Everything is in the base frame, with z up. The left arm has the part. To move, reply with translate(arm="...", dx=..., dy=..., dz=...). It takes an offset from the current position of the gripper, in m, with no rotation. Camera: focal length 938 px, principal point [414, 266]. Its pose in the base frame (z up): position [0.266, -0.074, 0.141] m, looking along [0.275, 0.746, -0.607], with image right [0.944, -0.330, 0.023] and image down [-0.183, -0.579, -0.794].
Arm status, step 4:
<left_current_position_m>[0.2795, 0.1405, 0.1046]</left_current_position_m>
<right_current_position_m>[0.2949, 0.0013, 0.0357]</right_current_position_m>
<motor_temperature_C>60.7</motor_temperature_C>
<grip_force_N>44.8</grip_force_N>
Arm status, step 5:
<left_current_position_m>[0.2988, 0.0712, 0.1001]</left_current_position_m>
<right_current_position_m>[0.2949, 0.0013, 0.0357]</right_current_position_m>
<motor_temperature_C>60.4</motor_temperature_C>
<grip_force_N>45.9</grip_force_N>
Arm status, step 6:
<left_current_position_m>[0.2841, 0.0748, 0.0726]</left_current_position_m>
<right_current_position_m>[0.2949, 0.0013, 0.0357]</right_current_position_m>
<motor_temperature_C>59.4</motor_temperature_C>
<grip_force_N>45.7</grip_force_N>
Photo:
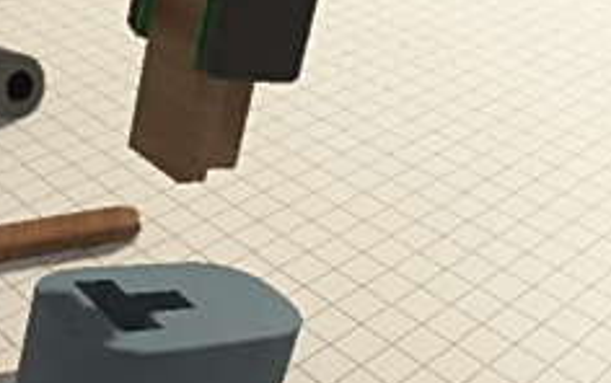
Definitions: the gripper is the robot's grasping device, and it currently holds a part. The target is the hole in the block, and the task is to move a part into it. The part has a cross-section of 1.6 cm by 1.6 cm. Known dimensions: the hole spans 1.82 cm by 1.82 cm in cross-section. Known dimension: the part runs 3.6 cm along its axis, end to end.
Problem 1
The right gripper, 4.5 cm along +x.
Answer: translate(arm="right", dx=0.0450, dy=0.0000, dz=0.0000)
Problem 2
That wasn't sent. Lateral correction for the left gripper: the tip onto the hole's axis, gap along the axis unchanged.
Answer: translate(arm="left", dx=-0.0032, dy=-0.0062, dz=0.0024)
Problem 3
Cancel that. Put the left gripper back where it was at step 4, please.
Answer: translate(arm="left", dx=-0.0046, dy=0.0657, dz=0.0320)
